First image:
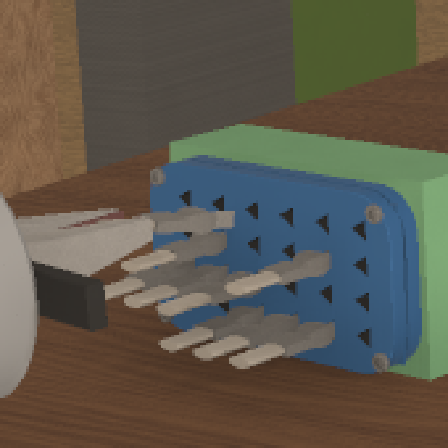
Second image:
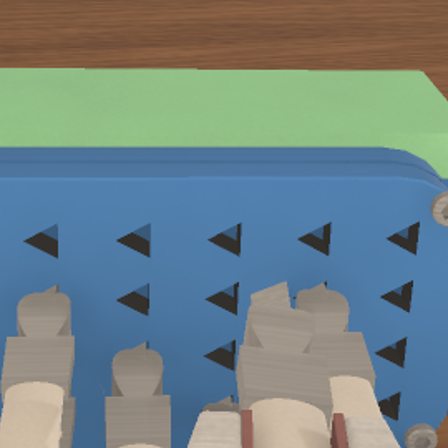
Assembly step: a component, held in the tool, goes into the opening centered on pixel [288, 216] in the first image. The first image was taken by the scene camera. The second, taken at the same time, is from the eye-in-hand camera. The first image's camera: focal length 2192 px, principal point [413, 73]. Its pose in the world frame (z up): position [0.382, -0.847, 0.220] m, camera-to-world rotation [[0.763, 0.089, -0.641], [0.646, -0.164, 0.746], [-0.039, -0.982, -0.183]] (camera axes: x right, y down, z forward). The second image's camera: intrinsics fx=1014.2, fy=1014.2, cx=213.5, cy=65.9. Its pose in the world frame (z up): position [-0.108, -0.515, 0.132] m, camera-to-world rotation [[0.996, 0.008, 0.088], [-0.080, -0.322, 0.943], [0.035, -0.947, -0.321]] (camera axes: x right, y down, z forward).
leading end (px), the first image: [230, 217]
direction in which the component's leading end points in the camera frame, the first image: [0.71, -0.01, 0.70]
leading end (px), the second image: [272, 296]
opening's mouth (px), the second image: [229, 239]
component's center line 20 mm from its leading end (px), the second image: [280, 363]
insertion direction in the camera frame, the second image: [-0.08, -0.32, 0.94]
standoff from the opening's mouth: 28.6 mm
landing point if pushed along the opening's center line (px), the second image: [249, 205]
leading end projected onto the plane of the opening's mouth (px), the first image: [294, 198]

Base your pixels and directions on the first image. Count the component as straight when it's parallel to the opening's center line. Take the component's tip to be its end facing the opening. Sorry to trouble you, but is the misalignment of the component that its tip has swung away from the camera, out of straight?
No

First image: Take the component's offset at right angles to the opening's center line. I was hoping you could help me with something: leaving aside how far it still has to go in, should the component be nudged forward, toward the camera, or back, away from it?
back

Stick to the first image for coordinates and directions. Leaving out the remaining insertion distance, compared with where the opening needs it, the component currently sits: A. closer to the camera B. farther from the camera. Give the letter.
A

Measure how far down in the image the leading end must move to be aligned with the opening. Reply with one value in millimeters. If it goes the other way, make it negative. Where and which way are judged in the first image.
5.0

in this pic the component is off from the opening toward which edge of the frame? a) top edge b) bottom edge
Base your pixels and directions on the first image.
a

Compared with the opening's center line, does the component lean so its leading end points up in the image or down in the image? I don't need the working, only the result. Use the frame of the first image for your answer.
down

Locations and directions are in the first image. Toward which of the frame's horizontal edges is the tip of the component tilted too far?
Toward the bottom edge

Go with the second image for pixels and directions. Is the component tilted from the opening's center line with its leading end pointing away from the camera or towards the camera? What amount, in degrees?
9° away

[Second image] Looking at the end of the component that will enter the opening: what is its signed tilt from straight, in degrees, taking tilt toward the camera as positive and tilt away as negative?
-9°

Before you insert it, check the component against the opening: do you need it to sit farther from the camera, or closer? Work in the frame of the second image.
Farther

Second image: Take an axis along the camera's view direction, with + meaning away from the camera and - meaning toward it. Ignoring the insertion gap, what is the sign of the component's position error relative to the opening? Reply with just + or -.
-

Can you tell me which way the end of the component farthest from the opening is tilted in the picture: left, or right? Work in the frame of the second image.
Left

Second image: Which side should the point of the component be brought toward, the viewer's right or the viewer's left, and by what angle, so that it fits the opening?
The viewer's left, 3°
